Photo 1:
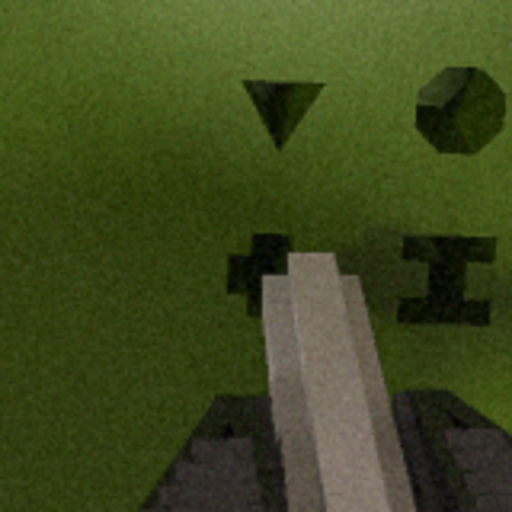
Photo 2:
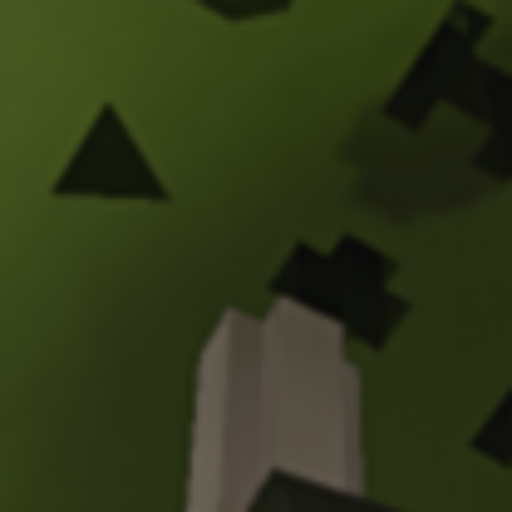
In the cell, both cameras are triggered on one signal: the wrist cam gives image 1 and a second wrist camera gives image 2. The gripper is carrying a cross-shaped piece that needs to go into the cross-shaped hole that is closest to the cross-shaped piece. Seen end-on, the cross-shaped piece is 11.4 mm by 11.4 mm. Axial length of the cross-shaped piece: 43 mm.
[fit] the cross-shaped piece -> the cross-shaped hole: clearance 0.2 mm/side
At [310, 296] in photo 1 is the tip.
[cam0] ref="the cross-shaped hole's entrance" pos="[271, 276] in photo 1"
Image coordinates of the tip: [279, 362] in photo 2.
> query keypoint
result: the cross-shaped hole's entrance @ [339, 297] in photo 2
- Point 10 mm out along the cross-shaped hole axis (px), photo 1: [281, 315]
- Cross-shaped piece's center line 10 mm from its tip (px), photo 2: [276, 450]
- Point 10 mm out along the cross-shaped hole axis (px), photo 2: [340, 364]
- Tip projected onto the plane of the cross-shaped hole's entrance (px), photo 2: [284, 242]
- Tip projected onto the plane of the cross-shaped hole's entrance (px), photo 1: [289, 228]
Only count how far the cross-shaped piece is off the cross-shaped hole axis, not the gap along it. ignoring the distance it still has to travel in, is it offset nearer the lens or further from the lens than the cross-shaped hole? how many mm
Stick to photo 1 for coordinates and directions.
nearer the lens, 5.9 mm
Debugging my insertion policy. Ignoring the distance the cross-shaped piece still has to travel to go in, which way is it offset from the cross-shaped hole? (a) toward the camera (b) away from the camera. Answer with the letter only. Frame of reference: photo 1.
a
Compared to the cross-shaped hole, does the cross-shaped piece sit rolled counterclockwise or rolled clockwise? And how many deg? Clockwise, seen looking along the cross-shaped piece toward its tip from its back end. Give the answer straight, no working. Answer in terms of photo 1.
3.6° counterclockwise
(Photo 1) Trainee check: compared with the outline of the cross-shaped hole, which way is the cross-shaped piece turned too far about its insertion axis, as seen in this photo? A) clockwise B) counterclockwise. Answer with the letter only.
B
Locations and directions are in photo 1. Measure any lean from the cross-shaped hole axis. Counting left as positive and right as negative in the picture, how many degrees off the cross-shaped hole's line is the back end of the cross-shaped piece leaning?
4.1°
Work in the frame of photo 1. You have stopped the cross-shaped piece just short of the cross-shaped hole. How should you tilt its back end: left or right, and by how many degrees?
Right, 4.1°
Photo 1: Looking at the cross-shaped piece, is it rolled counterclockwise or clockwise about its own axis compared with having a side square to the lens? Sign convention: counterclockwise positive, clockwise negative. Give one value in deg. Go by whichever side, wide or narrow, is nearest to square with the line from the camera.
-9.4
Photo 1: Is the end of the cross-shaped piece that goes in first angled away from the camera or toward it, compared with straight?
toward
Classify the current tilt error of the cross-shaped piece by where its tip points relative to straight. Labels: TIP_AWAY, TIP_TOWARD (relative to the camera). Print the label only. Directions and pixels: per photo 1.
TIP_TOWARD
